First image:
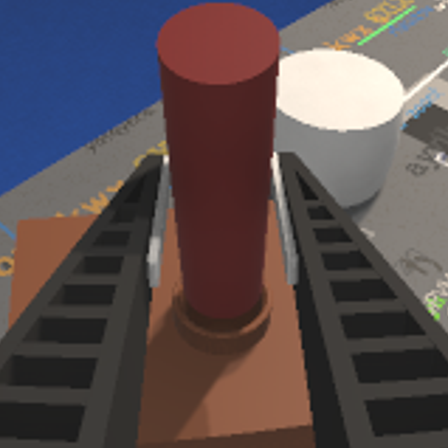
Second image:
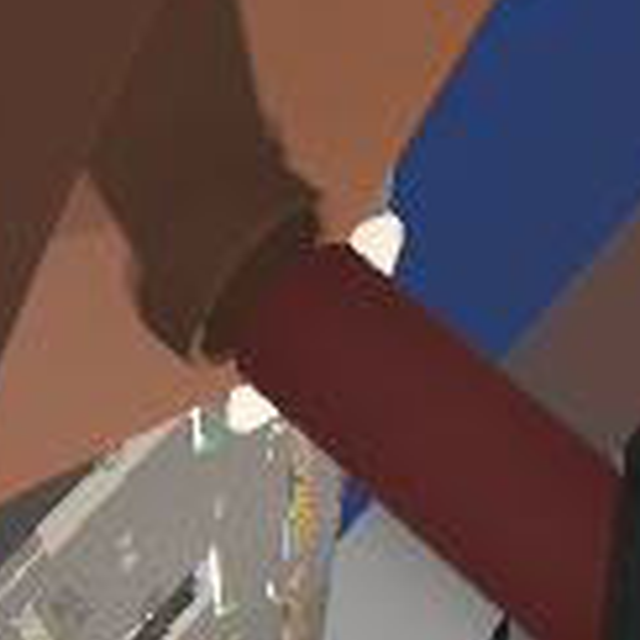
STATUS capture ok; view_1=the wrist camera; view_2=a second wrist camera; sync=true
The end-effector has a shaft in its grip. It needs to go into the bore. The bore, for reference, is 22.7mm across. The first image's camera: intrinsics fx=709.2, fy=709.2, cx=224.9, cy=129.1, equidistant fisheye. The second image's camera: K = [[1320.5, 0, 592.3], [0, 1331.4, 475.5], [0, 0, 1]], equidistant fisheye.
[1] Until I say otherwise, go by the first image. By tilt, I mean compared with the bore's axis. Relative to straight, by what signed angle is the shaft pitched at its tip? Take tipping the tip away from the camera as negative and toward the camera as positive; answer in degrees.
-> -10.3°
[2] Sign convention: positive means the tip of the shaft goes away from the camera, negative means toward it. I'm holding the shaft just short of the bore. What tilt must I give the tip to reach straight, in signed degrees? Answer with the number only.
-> -10.3
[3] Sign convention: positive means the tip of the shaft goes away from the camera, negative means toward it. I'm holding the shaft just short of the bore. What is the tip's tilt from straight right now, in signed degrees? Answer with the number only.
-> 10.3
